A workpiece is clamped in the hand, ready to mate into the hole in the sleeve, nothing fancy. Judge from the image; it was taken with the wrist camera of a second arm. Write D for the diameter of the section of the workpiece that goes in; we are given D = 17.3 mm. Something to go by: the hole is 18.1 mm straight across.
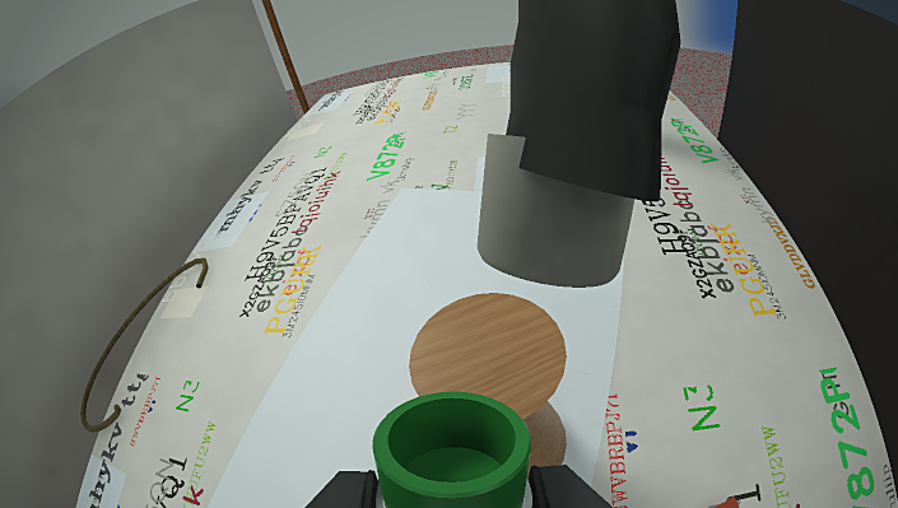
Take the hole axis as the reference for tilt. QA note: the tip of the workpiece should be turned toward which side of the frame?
Right
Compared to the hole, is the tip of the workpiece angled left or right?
Left.
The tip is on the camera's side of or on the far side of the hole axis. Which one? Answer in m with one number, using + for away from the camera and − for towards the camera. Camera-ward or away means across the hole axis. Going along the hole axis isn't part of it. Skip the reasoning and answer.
0.004
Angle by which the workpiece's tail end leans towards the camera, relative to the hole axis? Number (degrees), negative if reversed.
3
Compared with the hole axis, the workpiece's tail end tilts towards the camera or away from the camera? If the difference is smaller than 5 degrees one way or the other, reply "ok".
ok
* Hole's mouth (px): [451, 435]
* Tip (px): [548, 260]
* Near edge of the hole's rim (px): [442, 482]
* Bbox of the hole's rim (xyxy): [387, 398, 515, 482]
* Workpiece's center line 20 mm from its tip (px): [570, 91]
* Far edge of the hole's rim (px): [458, 398]
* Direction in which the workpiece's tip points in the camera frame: [-0.08, 0.90, 0.43]
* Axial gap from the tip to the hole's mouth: 0.025 m
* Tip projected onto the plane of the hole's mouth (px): [532, 422]
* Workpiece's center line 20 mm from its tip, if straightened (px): [553, 91]
